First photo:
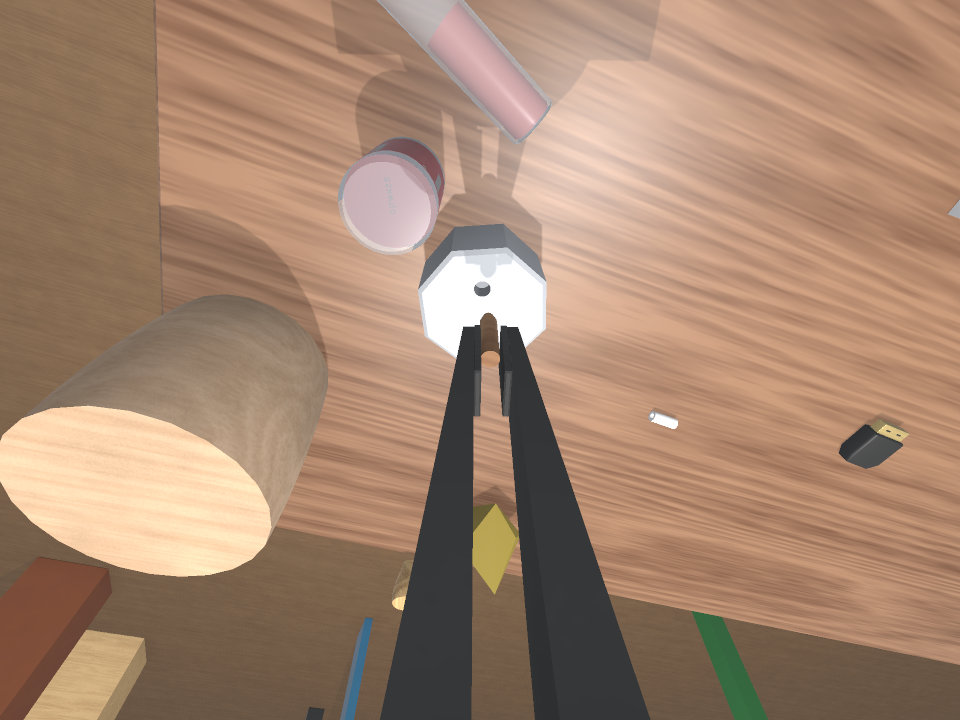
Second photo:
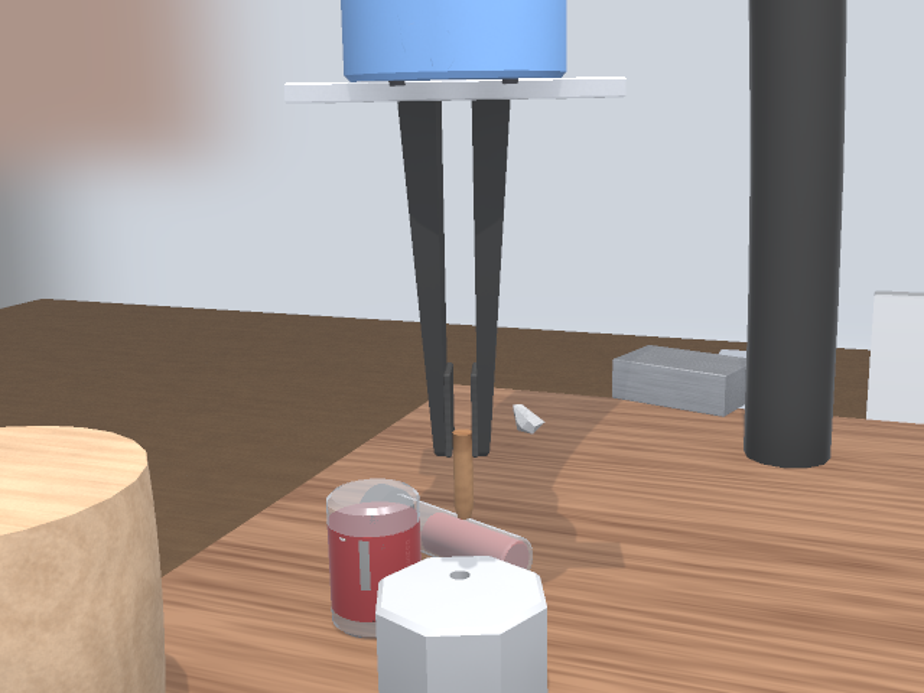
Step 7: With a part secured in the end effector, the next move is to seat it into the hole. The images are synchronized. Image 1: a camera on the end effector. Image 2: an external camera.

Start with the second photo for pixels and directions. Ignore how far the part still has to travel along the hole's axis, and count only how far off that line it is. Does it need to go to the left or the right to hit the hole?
left

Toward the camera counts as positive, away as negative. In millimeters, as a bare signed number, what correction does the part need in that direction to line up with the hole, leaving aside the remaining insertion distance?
-2.3

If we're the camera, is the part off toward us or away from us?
toward us

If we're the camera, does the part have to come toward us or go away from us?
away from us
